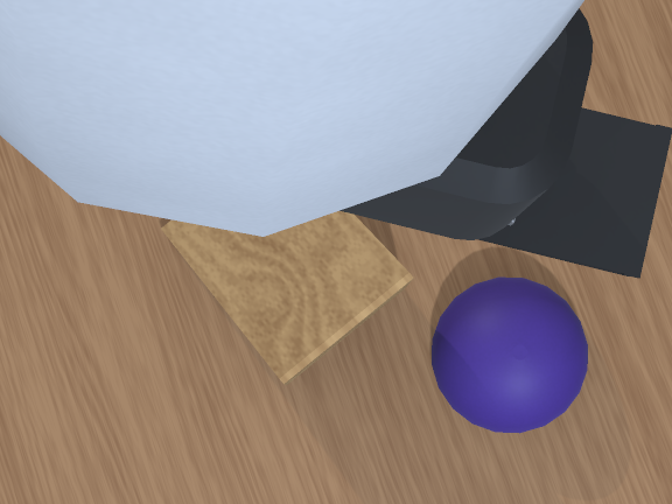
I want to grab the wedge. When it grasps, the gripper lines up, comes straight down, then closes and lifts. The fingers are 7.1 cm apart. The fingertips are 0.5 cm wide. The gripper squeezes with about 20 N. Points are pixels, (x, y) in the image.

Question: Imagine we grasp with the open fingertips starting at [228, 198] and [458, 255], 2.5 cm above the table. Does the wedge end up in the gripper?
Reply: No
